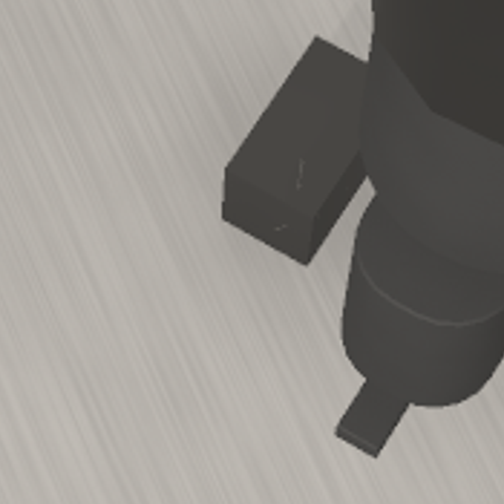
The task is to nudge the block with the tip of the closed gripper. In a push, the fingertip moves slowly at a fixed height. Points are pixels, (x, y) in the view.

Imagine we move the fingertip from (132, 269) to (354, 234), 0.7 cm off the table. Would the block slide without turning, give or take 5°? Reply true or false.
false
